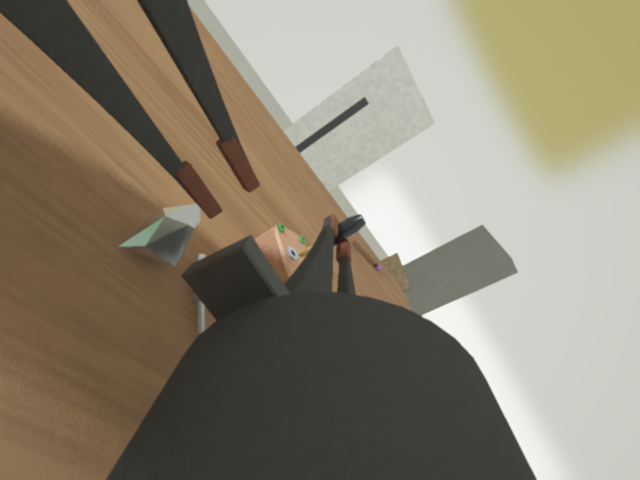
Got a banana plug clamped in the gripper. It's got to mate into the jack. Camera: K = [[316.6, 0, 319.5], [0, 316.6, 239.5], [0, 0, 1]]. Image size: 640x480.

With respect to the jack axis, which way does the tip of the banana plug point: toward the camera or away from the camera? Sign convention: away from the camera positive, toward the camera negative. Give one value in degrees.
-1
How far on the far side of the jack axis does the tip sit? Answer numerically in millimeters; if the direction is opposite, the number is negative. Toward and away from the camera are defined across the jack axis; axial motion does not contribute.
-1
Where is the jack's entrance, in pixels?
(293, 253)
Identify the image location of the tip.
(300, 255)
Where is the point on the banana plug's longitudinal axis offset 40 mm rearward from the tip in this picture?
(356, 222)
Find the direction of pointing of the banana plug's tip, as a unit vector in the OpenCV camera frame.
[-0.83, 0.49, 0.28]
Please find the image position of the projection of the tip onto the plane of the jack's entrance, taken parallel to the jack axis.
(295, 258)
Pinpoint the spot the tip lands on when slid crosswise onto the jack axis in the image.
(297, 250)
